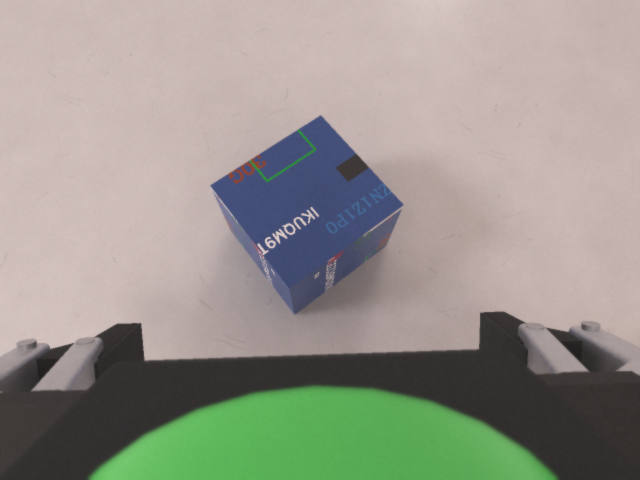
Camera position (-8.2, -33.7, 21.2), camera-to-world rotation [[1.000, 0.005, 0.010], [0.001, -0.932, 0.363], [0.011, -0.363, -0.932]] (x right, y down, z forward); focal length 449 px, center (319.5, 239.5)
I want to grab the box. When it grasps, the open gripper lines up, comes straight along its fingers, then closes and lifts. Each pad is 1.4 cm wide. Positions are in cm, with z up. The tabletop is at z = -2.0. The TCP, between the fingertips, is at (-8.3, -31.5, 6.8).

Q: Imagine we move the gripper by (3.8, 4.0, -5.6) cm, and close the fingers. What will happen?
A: A finger hits the box on the way in.
